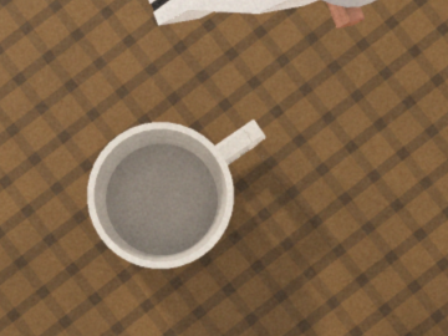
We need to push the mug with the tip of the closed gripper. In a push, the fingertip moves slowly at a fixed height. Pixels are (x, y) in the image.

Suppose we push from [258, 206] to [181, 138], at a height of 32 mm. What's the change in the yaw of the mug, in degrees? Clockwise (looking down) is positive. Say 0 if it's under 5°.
-44
